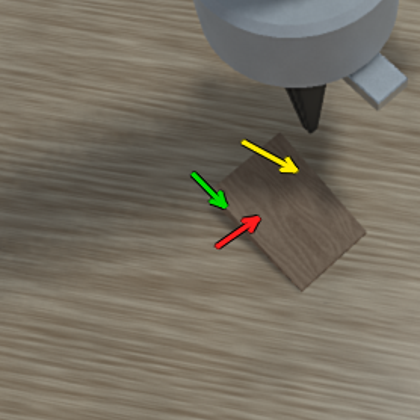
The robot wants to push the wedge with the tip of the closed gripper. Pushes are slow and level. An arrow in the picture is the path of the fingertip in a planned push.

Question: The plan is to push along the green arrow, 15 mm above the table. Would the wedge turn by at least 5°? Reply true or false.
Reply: true
